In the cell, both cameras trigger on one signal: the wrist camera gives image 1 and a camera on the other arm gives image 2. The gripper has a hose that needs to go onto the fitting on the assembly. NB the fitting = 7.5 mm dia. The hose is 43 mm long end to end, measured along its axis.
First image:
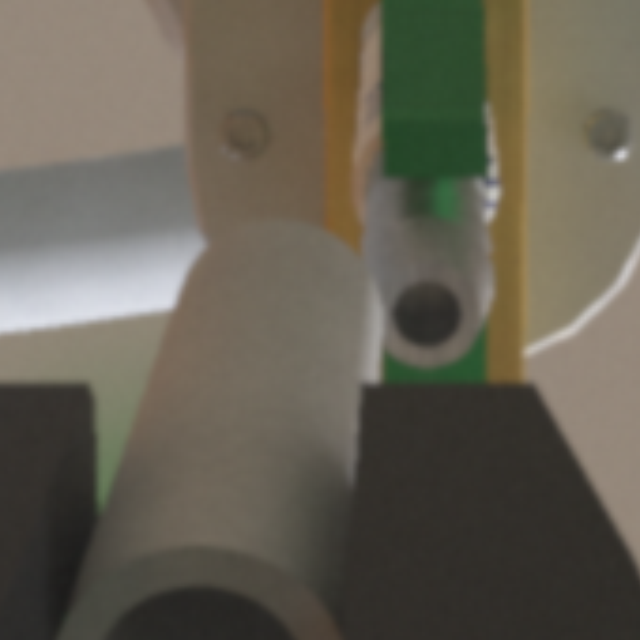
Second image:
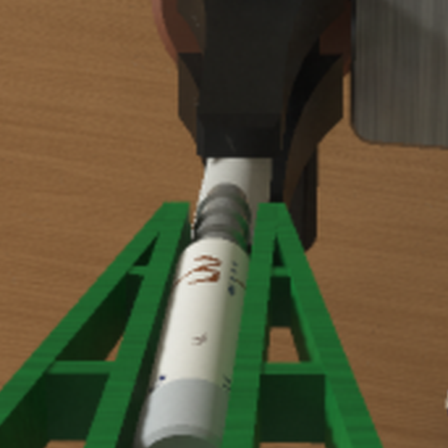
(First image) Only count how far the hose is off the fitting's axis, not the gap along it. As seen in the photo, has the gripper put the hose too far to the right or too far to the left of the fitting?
It has put it too far to the left.

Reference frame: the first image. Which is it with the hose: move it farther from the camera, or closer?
Move it closer to the camera, 1 mm.

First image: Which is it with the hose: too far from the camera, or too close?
Too far from the camera, 1 mm.
